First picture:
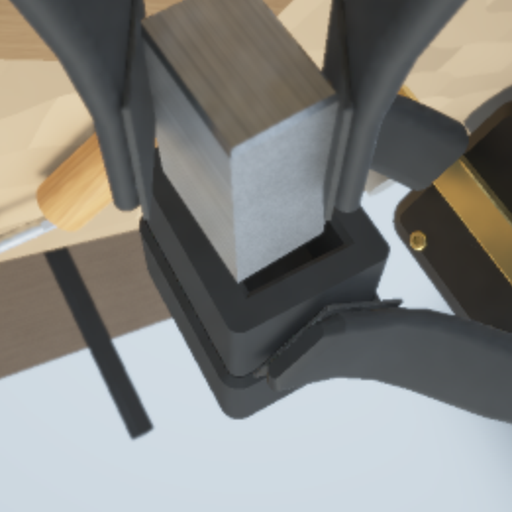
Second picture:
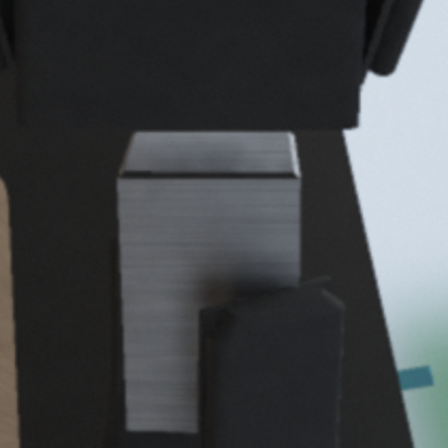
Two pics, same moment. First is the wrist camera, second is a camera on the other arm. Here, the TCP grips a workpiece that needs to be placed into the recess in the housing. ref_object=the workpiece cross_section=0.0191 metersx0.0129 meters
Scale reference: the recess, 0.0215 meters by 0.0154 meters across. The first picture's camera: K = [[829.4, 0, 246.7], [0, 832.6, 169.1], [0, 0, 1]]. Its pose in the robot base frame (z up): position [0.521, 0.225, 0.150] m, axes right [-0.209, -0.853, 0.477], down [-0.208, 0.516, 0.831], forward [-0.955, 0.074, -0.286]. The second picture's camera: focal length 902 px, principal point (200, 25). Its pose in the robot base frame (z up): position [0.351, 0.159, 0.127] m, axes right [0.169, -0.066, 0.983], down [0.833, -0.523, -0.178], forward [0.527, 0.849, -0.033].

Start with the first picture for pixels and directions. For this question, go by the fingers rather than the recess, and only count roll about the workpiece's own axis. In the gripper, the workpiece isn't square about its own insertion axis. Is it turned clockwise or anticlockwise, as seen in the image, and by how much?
anticlockwise, 32.0°
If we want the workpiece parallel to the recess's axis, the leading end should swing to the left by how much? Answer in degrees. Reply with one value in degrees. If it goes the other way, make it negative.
1.3
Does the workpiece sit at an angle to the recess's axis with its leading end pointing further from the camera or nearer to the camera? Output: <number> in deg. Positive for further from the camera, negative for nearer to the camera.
2.7
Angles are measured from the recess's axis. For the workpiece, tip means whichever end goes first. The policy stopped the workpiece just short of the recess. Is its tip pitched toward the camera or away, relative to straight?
Its tip is pitched away from the camera.
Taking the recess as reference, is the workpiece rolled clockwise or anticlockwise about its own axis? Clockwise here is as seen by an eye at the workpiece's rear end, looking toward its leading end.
anticlockwise
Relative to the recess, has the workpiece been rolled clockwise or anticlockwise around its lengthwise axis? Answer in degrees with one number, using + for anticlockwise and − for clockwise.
3.2
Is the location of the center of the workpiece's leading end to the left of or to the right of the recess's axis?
left
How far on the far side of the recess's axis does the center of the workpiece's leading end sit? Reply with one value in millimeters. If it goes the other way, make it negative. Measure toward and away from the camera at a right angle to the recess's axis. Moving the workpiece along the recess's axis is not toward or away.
-4.4
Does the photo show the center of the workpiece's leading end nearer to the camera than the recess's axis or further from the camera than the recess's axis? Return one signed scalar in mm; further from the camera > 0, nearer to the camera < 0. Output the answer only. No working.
-4.4
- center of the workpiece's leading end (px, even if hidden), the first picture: (241, 202)
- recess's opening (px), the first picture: (259, 204)
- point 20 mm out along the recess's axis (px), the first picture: (263, 123)
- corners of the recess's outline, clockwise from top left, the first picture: (178, 169), (269, 128), (345, 240), (249, 289)
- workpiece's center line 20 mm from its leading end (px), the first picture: (238, 120)
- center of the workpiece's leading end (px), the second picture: (210, 150)
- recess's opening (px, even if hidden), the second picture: (188, 91)
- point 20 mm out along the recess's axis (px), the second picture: (186, 269)
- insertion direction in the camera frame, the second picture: [0.01, -0.98, -0.19]
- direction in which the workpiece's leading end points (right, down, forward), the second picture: [-0.02, -0.97, -0.24]
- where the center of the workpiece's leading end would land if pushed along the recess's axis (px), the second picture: (211, 81)
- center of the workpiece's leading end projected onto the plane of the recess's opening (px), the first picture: (241, 230)
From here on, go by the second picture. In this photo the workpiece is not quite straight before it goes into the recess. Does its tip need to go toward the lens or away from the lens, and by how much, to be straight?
Away from the lens, 2.5°
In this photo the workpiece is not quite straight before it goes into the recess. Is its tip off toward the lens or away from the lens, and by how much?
Toward the lens, 2.5°
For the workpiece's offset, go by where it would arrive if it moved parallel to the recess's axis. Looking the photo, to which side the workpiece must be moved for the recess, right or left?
Left
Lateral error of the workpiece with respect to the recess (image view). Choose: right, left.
Right
